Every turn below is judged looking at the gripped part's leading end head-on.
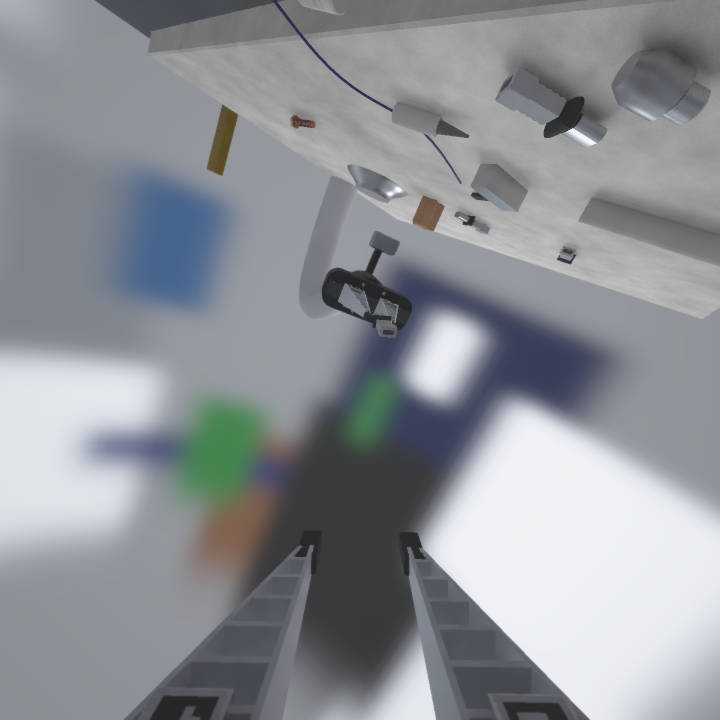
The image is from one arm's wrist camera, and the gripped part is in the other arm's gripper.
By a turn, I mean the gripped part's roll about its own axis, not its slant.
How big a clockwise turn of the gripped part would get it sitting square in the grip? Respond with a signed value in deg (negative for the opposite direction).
17
